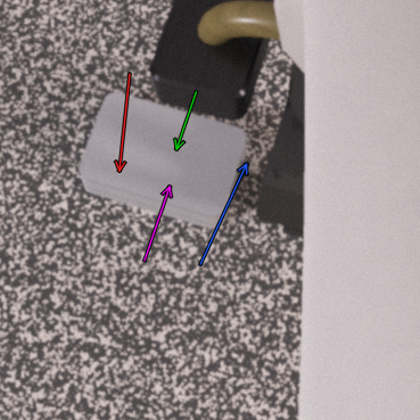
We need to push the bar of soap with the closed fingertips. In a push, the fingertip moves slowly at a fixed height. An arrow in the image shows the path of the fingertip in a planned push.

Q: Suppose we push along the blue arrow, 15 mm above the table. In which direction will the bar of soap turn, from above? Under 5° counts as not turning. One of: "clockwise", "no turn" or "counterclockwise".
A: counterclockwise
